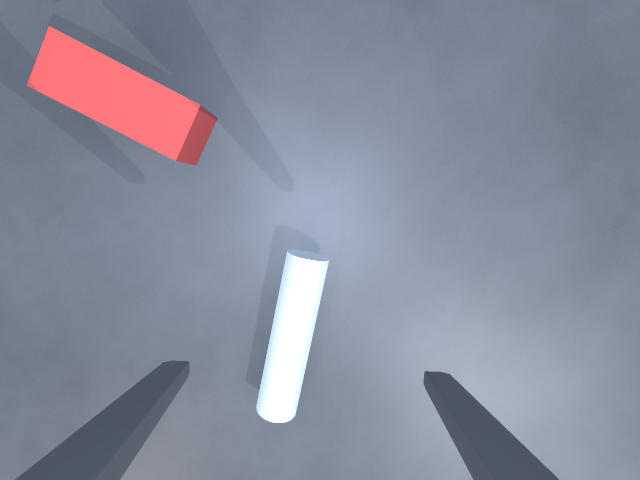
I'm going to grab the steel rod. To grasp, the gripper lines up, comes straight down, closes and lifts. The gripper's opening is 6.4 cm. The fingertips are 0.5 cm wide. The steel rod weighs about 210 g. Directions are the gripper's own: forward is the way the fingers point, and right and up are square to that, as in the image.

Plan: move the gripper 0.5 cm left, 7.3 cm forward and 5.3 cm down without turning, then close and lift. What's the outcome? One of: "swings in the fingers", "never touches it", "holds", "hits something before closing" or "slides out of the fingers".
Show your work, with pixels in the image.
Open fingertips: [234, 391] and [359, 396]
Their height above the table: 1.1 cm
Way in: clear.
The fingers overlap it by 1.0 cm from their tips.
Width at the pads: 2.0 cm
Once gripped, the pads press on it head-on.
Weight: about 210 g
Center of mass: [291, 334], 3.2 cm horizontally from the middle of where it's gripped
The pads can hold that.
Answer: holds

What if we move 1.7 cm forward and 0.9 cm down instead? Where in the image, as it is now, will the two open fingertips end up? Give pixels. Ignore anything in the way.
[209, 366] and [405, 374]

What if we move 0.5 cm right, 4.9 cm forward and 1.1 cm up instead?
[246, 281] and [400, 288]

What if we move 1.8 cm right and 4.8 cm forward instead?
[277, 310] and [430, 316]
